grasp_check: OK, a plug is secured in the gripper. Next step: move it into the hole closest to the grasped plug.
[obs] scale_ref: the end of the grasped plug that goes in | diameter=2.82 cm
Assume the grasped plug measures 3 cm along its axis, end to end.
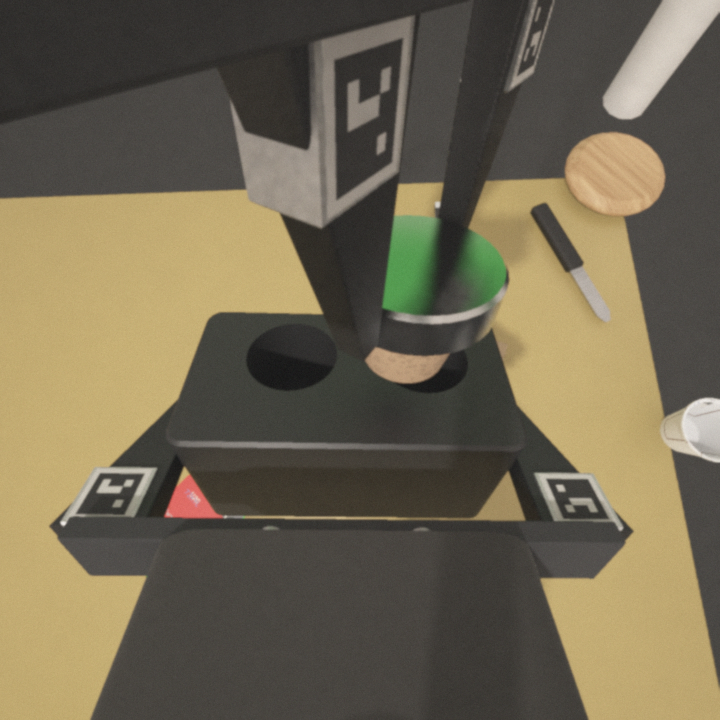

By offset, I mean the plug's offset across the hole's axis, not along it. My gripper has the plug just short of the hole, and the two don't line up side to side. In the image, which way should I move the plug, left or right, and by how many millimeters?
Right, 6.1 mm

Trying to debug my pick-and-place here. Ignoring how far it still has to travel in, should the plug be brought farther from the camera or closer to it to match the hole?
Farther

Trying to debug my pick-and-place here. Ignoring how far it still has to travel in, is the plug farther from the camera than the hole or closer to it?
Closer

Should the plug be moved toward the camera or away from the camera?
away from the camera
